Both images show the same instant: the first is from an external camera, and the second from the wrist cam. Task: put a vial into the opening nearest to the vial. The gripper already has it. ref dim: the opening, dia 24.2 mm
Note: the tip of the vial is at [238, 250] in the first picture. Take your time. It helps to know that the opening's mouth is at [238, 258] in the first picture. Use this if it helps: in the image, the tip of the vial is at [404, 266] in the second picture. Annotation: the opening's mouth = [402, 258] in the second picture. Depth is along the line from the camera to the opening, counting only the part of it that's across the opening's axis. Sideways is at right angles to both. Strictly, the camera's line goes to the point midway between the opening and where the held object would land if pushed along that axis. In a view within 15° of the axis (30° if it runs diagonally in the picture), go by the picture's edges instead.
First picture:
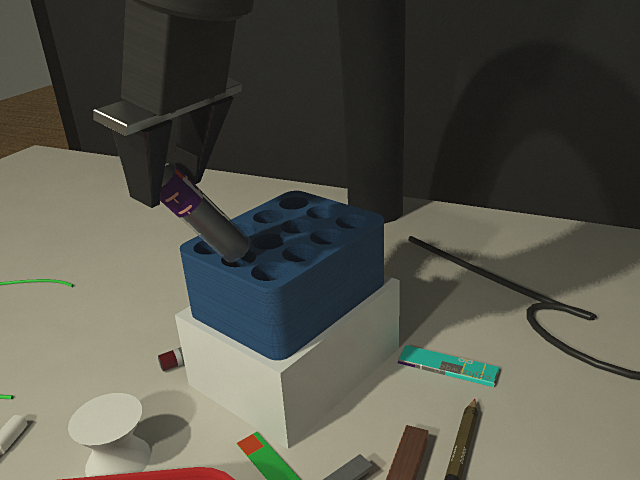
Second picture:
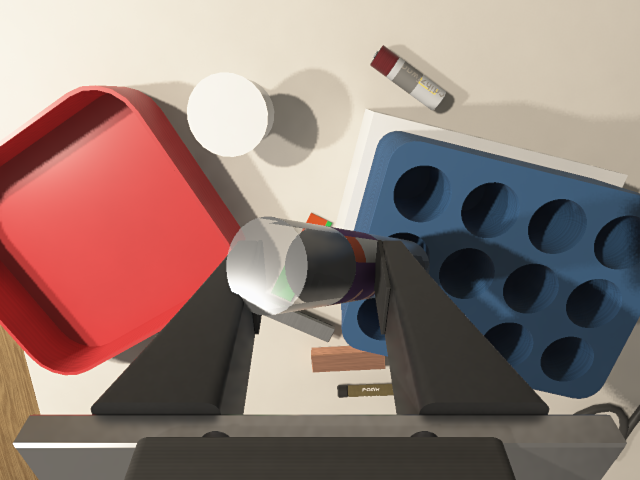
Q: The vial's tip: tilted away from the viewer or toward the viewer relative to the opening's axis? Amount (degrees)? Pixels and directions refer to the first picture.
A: away, 11°
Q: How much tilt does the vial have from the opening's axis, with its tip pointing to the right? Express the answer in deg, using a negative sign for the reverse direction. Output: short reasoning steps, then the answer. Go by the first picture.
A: Tip at [238, 250]
50 mm back along its center line: [189, 203]
If it were straight, that would be at [229, 181]
The difference has a component of 42.3 px to the left
At about 1.6 px/mm, that's 42.3 / 1.6 = 26.4 mm
Its tail end leans asin(26.4 / 50) = 32° that way, so its tip points to the right
Answer: 32
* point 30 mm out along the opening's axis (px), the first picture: [233, 218]
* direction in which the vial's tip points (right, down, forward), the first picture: [0.53, 0.59, 0.60]
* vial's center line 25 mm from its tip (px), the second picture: [383, 266]
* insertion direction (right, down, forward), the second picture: [0.03, -0.31, 0.95]
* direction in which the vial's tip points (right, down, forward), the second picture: [0.48, 0.05, 0.88]
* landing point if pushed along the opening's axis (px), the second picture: [402, 260]
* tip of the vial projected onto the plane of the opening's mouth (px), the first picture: [239, 258]
